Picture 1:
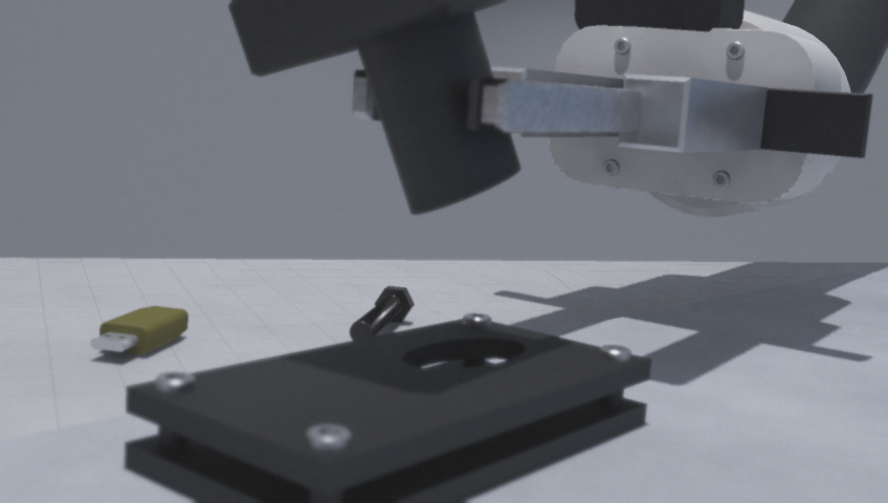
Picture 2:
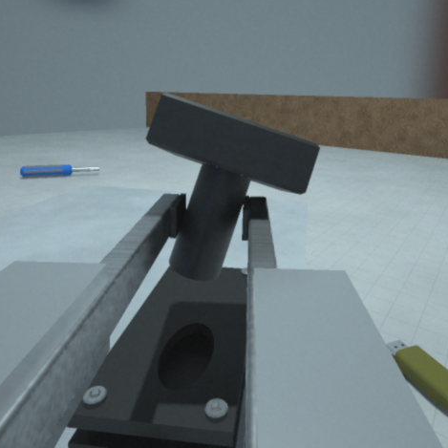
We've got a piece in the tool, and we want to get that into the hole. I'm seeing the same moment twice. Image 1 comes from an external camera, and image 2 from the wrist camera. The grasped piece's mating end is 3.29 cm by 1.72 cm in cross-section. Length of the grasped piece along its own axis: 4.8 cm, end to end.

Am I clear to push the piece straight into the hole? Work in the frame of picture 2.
No. Tilt the piece's tail end 19 degrees left and 11 degrees to the near side, pivoting on its leading end. Twist it 5 degrees clockwise, as seen from its tail end. Shift the piece 2.5 mm left and 0.6 mm to the far side. Then slide it straight in.
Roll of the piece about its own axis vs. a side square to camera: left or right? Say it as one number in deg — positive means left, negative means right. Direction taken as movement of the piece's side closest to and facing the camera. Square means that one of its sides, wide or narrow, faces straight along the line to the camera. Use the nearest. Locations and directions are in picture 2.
+2
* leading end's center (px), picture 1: (467, 189)
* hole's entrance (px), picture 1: (465, 352)
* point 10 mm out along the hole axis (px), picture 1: (469, 303)
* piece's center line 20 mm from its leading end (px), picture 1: (437, 91)
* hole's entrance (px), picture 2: (187, 352)
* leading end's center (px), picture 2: (195, 265)
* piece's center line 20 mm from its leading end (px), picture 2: (214, 207)
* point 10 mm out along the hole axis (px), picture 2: (187, 325)
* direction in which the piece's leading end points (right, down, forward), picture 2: [-0.32, 0.95, -0.07]
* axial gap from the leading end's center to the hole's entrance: 32.4 mm
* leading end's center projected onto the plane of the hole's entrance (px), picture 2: (194, 352)
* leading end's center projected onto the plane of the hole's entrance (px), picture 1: (455, 349)
